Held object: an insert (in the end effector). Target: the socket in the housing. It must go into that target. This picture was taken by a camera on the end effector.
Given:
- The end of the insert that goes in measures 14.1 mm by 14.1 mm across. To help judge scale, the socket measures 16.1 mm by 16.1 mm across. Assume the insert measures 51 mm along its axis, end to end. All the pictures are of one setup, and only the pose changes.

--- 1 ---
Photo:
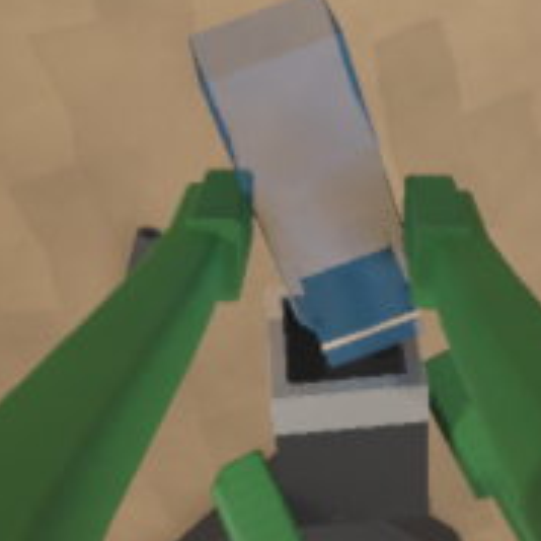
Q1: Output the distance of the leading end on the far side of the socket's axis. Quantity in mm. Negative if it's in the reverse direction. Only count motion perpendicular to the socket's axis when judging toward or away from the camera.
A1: 0.7
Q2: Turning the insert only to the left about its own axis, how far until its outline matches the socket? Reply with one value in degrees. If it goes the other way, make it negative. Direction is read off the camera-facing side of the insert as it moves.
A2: 8.5
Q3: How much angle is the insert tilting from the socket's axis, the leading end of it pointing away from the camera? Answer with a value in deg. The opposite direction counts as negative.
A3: -0.4
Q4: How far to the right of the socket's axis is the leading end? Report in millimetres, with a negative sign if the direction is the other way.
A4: 3.7

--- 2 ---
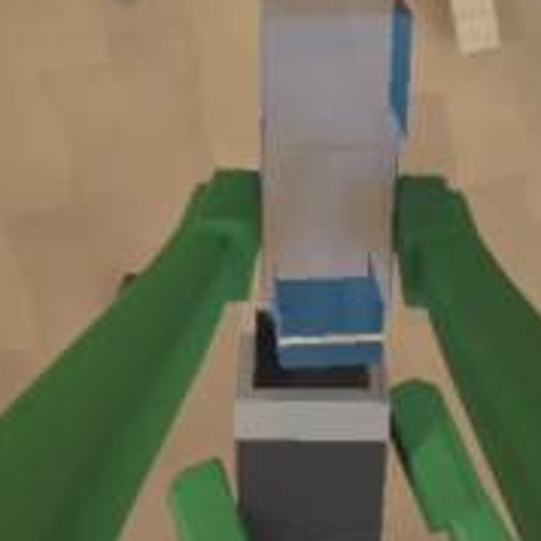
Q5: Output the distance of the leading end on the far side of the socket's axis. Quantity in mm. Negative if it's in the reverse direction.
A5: -4.6
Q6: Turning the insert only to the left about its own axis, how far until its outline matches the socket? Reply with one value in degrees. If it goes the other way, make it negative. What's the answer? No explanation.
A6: 5.0
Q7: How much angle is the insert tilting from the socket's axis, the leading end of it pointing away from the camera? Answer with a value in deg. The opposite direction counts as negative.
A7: -6.4
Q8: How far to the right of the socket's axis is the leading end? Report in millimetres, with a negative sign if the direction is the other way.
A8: 2.1

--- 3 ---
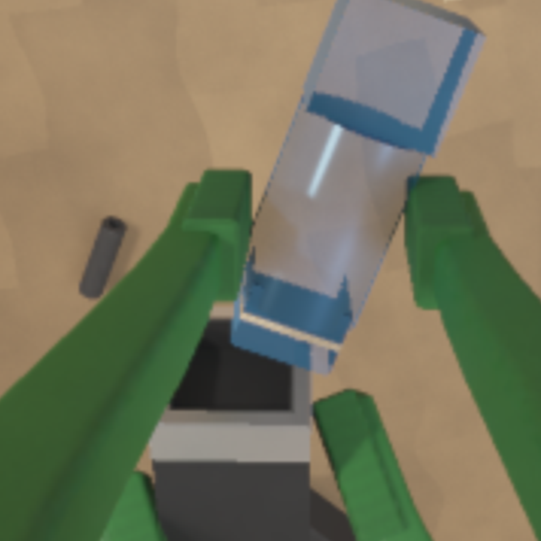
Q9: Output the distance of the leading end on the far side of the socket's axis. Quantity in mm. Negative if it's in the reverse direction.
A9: -0.4
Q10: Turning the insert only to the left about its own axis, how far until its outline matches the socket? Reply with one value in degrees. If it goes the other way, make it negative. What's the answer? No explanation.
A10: -1.5
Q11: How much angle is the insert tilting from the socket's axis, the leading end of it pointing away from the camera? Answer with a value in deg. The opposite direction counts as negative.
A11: -19.2
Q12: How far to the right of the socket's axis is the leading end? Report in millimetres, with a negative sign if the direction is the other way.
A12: 6.4

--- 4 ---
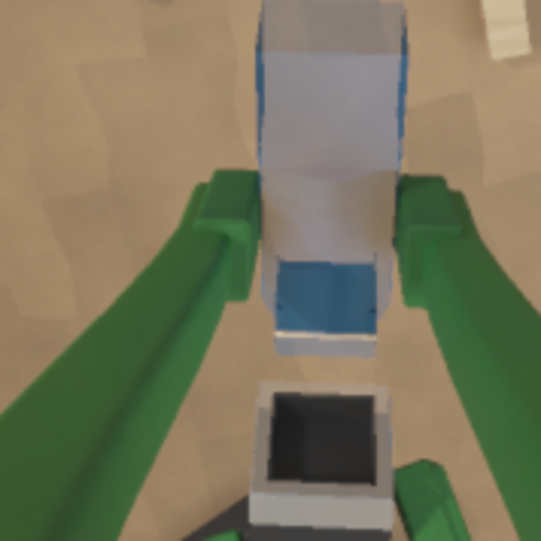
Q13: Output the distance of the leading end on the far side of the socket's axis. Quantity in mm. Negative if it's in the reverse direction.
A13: 0.0
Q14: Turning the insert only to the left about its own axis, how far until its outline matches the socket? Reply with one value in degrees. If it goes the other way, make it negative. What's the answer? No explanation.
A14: 0.0
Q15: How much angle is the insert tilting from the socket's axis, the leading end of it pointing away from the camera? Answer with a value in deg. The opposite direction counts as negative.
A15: 0.0
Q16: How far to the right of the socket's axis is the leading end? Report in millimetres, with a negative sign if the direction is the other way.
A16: 0.0

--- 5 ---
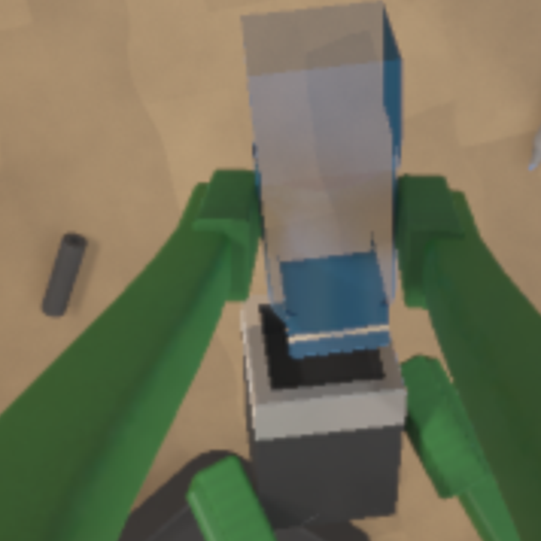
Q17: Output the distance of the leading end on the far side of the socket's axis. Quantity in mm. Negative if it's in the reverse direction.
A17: -0.8
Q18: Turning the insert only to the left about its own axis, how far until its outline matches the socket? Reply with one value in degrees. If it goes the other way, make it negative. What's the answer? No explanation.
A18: -1.5
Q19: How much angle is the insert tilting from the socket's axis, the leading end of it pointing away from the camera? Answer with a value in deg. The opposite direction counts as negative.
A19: 3.9
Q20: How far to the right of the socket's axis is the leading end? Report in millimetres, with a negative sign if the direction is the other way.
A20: 2.0

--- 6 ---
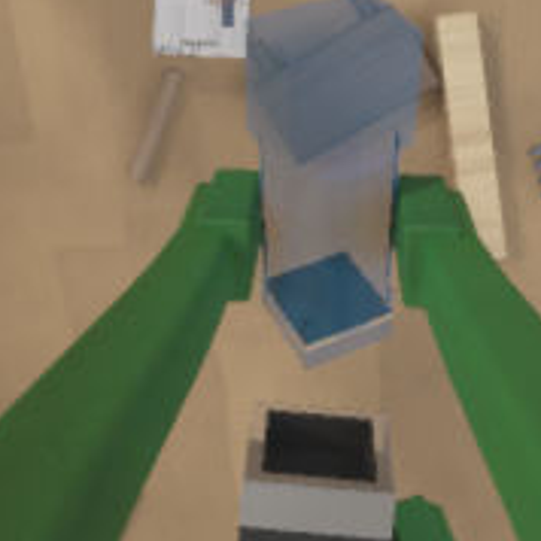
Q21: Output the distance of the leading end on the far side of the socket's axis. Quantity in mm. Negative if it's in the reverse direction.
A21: -2.1
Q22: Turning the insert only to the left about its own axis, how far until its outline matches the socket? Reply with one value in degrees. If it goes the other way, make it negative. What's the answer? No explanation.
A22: 29.4
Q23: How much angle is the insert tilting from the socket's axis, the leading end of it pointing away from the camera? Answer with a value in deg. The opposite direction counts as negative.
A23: 20.4
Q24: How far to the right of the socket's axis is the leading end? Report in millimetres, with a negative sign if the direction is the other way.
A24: -0.8

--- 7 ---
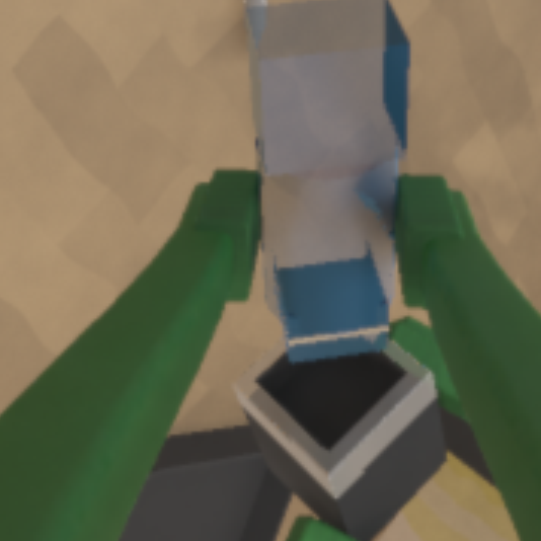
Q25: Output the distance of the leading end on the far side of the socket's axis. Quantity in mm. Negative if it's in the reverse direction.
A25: 1.8
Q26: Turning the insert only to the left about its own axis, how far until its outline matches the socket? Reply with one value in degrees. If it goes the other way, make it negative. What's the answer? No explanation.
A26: -32.0
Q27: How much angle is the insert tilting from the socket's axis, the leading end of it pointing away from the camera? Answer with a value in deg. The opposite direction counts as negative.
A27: -9.3
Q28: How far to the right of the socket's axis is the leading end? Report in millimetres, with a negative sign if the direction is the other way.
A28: 2.3
